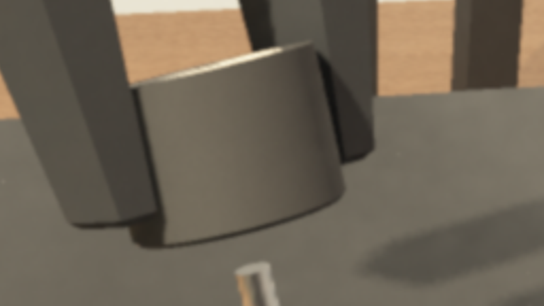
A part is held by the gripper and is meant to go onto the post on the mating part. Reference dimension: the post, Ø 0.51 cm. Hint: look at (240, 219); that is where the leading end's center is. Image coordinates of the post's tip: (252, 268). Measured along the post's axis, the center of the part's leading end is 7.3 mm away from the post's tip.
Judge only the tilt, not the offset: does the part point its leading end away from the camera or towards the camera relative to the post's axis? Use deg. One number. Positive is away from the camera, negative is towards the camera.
-5

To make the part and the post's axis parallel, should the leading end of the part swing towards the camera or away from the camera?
away

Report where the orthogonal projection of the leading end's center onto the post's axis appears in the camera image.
(239, 219)

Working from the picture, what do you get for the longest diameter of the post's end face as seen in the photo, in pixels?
35

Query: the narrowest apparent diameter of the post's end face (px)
9

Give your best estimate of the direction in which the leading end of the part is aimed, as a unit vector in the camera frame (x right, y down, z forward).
[0.22, 0.92, 0.32]

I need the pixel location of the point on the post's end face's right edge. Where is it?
(269, 264)

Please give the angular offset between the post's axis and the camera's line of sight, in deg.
75

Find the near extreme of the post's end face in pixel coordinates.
(253, 273)

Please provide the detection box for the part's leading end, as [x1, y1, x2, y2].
[133, 190, 346, 251]

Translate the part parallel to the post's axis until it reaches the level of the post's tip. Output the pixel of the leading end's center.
(252, 268)

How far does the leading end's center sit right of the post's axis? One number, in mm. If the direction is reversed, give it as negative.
0.1
